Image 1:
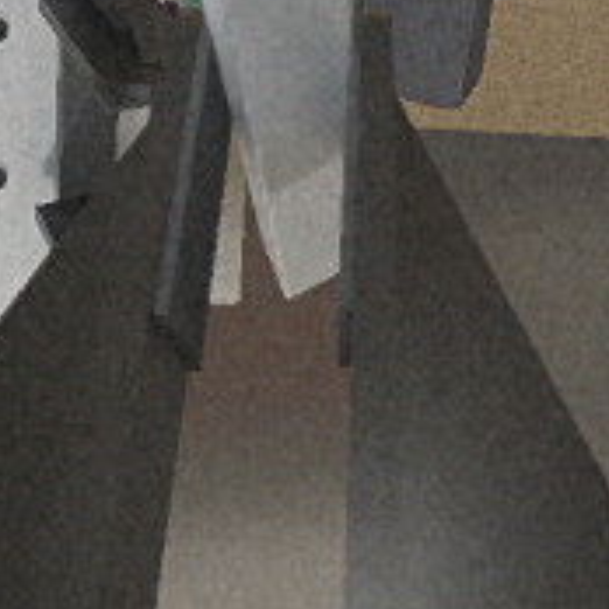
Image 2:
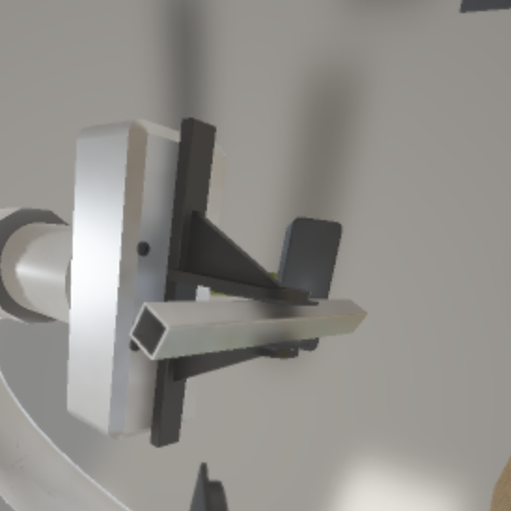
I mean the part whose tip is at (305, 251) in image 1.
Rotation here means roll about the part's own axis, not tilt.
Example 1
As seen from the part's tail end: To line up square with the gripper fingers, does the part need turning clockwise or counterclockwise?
Clockwise
